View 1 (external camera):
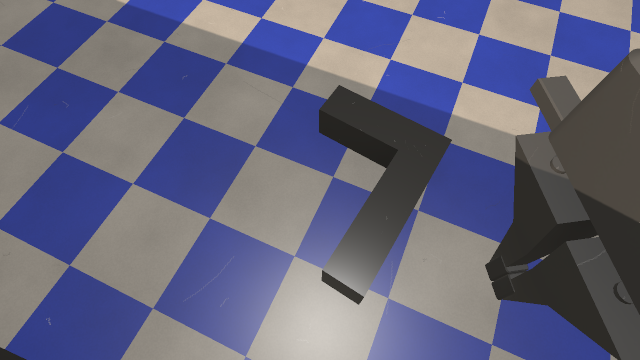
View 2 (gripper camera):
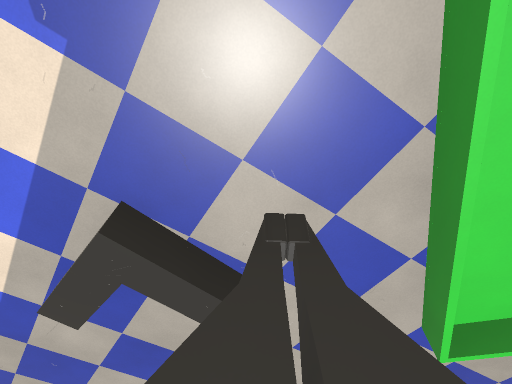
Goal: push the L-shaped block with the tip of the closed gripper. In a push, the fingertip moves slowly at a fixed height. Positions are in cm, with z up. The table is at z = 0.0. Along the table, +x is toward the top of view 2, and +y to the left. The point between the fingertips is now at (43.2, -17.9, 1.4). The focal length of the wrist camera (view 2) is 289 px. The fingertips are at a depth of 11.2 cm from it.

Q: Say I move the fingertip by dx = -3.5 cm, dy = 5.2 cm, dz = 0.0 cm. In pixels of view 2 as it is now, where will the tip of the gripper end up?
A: (166, 281)

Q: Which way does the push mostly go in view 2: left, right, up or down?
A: left

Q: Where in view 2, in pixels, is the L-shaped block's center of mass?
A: (155, 280)

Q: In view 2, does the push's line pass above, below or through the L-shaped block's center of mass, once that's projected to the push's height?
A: Through it

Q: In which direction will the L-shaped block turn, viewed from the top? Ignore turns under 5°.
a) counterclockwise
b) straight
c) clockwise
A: b

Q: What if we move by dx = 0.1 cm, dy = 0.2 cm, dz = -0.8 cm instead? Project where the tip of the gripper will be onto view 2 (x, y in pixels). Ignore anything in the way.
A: (278, 207)

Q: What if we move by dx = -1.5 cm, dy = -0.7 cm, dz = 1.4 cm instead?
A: (301, 276)
